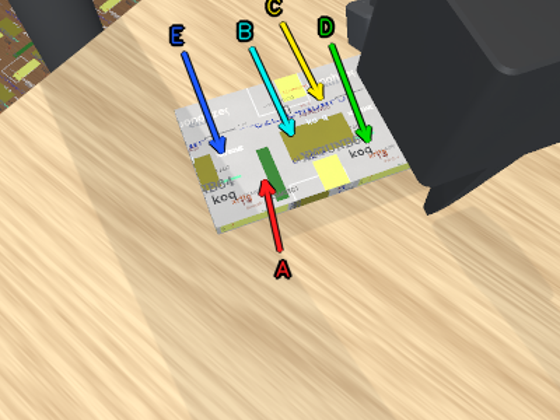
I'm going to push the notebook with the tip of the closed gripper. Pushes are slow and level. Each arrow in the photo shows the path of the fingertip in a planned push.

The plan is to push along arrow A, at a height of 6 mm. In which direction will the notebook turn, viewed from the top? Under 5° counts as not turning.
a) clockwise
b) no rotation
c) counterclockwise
a
